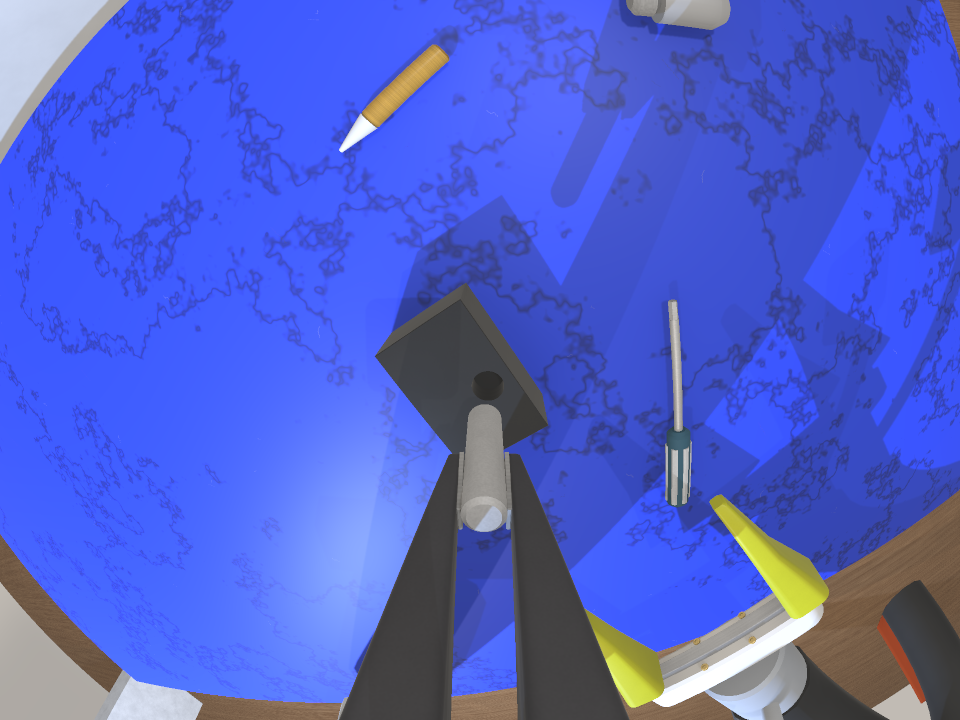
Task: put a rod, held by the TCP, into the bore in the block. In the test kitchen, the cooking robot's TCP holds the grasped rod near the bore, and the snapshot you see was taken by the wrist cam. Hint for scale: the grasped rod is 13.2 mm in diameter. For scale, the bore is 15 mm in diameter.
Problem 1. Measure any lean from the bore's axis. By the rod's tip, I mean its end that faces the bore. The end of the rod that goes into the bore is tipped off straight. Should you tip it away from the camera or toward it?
toward
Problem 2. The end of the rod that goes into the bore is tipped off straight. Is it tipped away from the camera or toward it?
away
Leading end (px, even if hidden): [484, 417]
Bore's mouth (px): [487, 386]
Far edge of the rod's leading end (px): [484, 428]
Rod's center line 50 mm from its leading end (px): [484, 492]
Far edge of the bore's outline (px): [487, 400]
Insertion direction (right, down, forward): [0.03, -0.37, 0.93]
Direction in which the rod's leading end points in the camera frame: [0.00, -0.34, 0.94]
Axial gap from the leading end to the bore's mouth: 31.0 mm
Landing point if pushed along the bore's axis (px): [486, 384]
